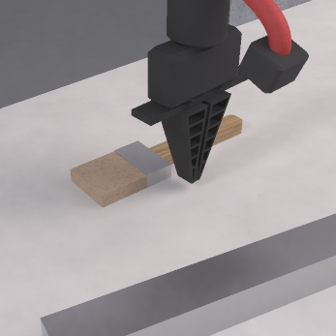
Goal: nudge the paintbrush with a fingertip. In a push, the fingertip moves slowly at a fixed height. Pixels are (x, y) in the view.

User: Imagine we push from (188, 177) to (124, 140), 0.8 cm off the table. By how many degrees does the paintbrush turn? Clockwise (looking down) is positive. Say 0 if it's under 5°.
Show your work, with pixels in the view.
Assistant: In the view, it goes mostly left.
The center of mass is at (152, 159).
The push's line passes through the center of mass.
Pushing left, through the center of mass, slides it with almost no turn.
Answer: 0
